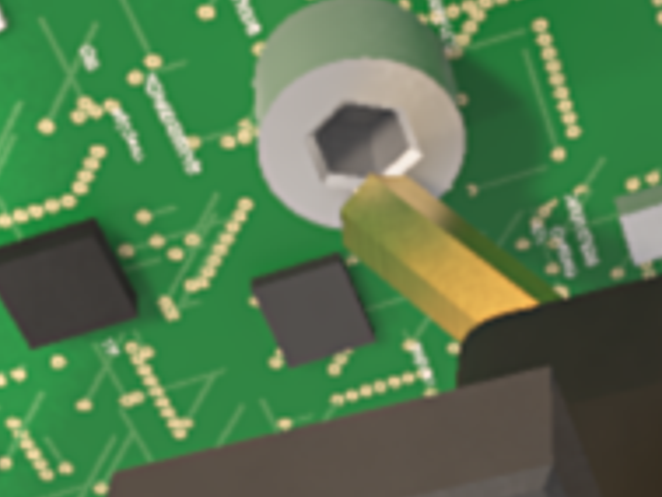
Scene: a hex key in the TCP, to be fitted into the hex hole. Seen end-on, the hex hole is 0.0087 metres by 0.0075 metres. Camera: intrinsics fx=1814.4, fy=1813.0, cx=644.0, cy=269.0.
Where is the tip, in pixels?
[371, 208]
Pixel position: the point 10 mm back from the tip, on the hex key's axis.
[440, 262]
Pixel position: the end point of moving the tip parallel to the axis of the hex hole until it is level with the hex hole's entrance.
[370, 196]
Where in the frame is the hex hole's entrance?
[362, 146]
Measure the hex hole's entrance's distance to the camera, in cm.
16.1 cm
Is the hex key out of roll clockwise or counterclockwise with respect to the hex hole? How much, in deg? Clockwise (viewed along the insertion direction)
11 degrees clockwise
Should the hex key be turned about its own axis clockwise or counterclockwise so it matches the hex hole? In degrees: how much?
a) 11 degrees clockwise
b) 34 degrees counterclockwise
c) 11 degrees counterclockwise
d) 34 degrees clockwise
c
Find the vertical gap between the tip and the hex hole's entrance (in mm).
2
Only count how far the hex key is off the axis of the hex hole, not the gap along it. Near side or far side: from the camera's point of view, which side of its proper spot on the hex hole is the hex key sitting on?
Far side
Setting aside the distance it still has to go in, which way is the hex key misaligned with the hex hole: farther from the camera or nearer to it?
Farther
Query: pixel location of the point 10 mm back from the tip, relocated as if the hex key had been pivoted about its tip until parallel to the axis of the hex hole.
[381, 276]
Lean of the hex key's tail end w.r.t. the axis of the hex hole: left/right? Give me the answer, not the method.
Right
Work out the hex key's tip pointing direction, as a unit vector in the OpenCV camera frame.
[-0.67, -0.49, 0.56]
